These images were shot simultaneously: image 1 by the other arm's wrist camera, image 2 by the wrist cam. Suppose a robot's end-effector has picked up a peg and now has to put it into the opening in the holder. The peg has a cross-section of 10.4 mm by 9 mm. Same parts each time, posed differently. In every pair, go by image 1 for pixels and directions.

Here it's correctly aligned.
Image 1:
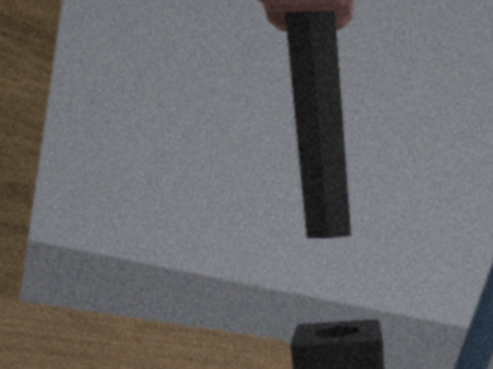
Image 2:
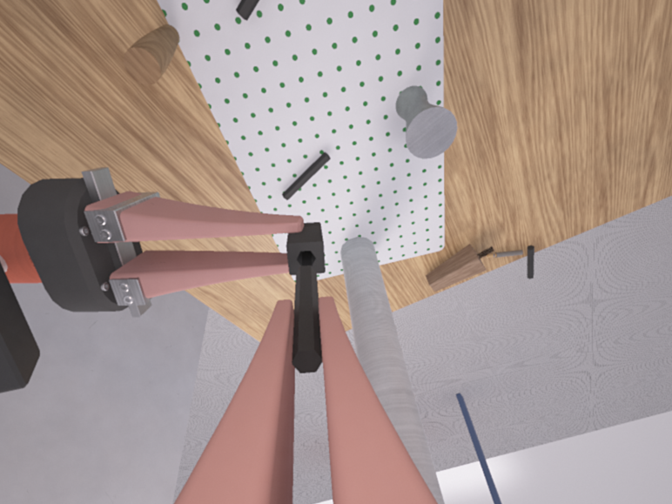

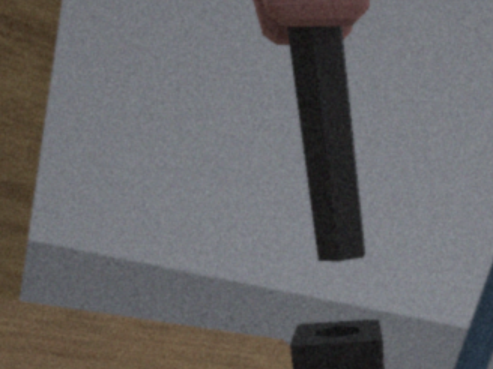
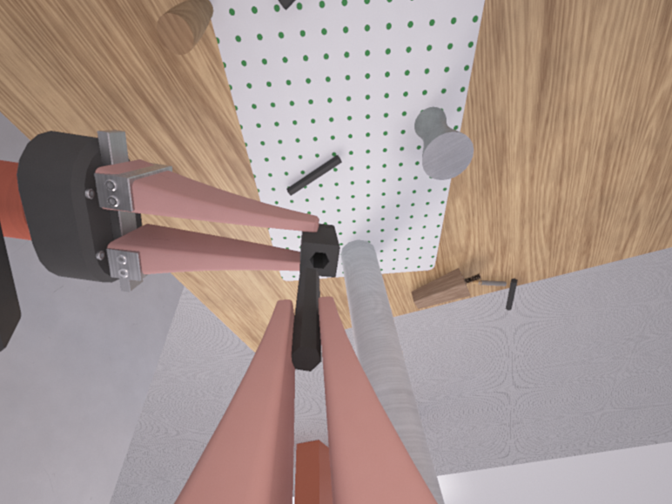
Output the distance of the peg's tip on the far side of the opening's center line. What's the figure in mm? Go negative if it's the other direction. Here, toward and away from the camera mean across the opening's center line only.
-5
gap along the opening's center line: 16 mm

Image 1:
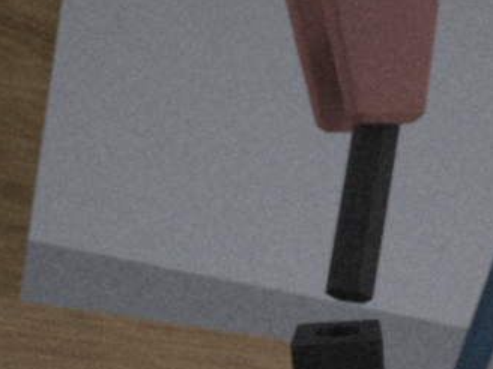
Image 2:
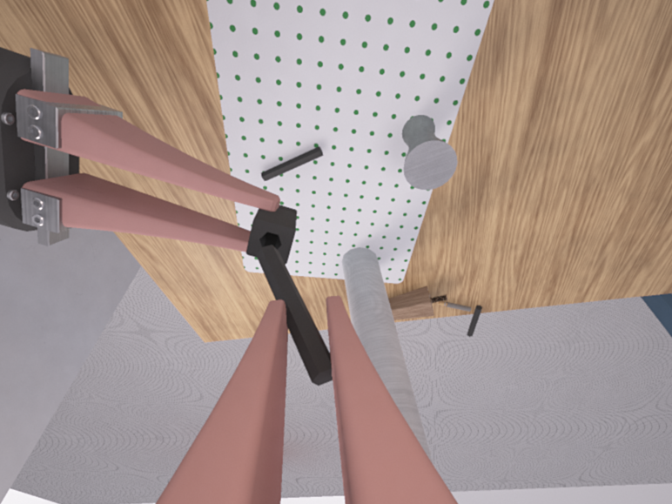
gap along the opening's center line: 7 mm

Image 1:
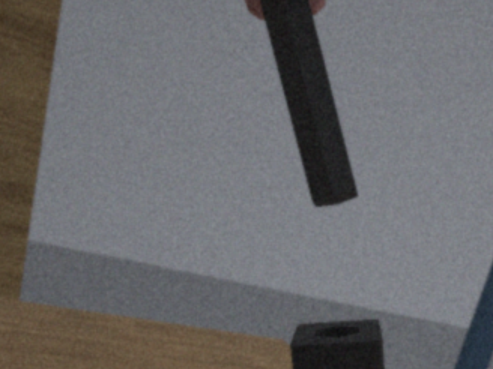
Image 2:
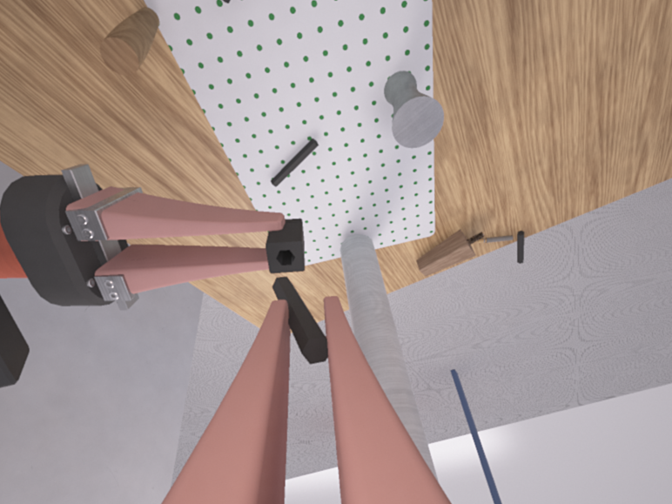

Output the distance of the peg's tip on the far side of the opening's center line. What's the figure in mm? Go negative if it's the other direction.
-1
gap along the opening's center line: 27 mm

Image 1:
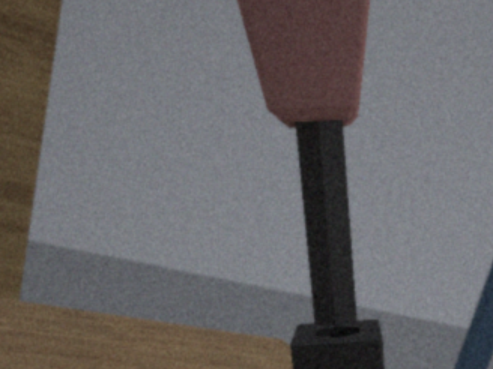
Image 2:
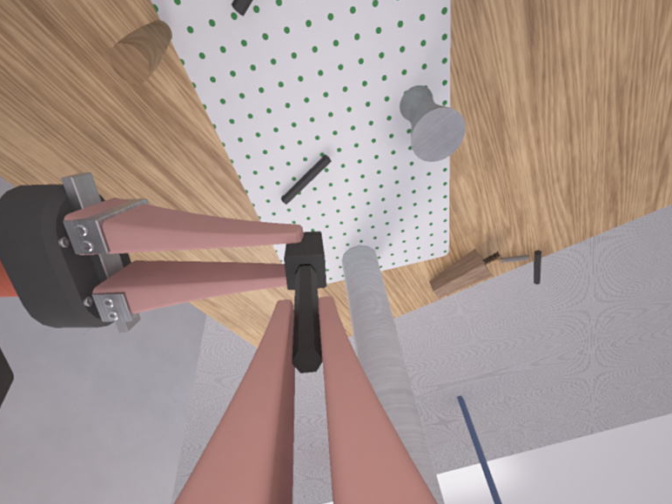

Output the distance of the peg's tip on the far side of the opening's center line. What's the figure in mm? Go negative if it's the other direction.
0
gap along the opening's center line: 2 mm

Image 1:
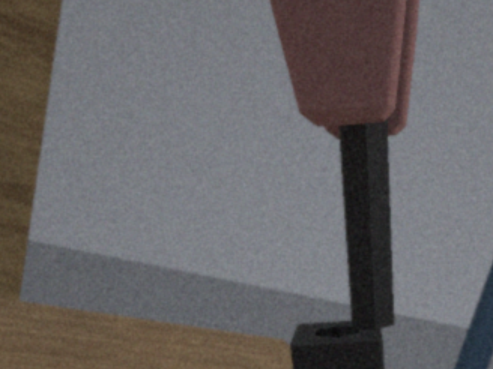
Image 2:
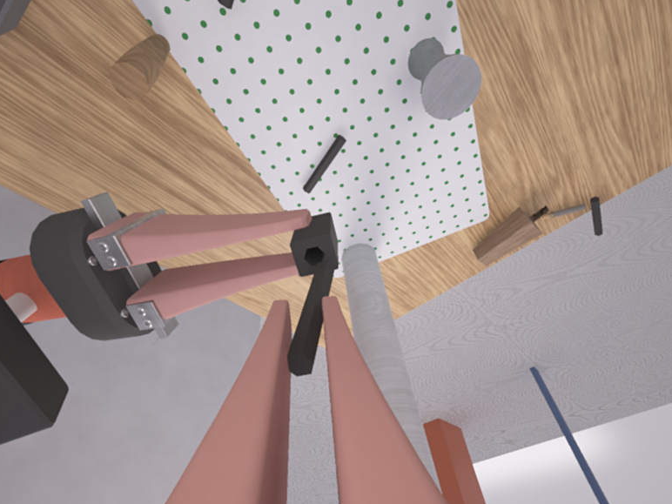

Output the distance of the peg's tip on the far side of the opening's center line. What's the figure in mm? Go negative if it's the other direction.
3
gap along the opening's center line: 1 mm
